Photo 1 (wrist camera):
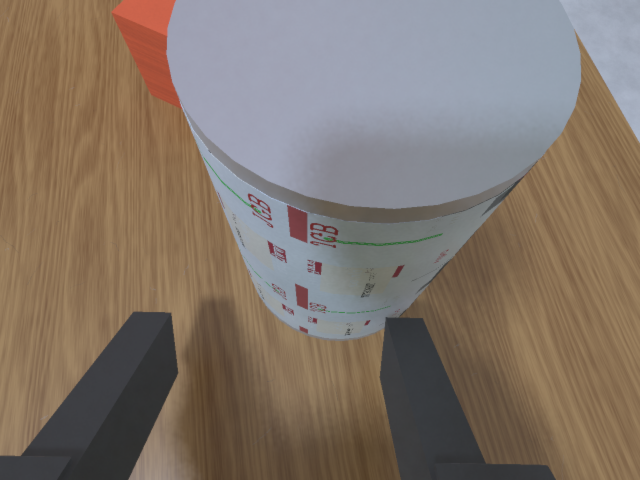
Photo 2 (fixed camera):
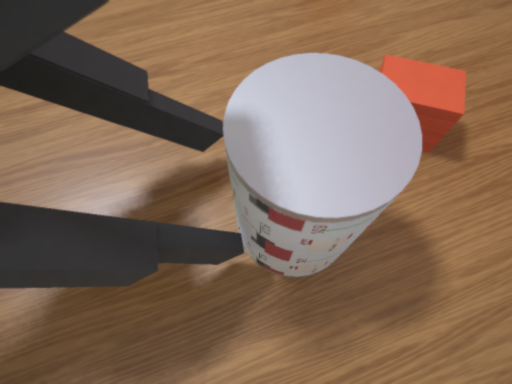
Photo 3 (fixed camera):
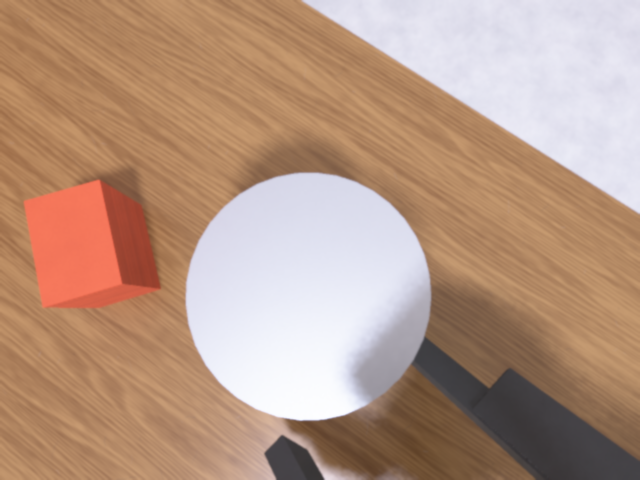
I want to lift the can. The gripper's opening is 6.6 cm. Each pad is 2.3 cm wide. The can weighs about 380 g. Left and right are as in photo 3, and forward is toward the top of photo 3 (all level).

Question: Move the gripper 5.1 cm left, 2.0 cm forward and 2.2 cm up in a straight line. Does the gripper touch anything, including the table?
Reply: Yes
